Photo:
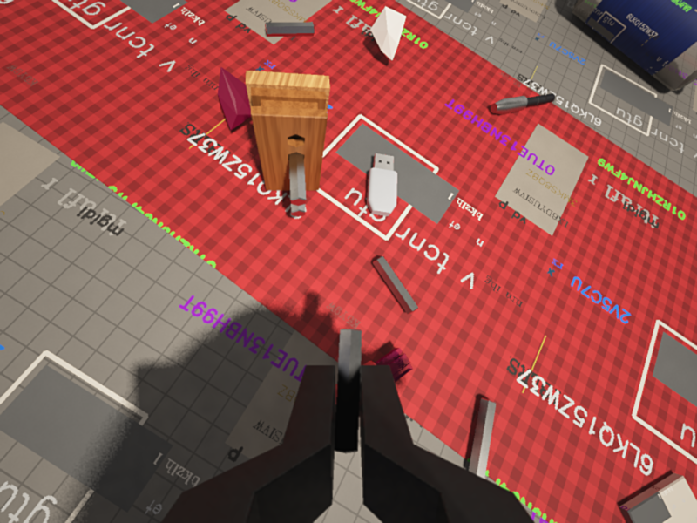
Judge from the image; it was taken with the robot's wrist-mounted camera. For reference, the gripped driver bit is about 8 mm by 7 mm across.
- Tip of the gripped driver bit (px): [351, 329]
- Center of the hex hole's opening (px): [296, 140]
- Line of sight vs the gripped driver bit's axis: 84°
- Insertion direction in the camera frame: [-0.09, -0.95, 0.30]
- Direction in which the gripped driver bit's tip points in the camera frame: [0.05, -0.94, 0.34]
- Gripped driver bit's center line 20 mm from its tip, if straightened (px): [357, 396]
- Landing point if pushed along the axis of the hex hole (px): [331, 119]
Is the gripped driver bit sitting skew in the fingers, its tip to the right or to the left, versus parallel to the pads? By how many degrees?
3° right
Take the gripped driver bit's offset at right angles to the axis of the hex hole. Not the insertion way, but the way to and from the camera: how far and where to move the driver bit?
12.2 mm farther from the camera
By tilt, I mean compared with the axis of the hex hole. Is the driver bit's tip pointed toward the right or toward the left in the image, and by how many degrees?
Toward the right, 8°
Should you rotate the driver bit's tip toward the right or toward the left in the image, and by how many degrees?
Toward the left, 8°
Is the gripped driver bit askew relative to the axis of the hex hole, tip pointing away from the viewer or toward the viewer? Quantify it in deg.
2° away
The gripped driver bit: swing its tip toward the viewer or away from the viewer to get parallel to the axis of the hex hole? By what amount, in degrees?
2° toward
